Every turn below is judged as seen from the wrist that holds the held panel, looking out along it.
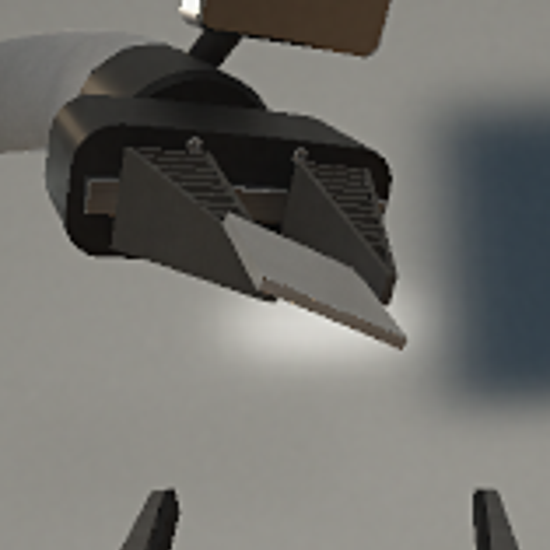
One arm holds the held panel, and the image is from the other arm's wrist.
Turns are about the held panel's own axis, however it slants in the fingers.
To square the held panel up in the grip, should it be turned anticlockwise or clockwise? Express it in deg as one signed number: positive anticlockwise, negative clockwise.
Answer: -17.8
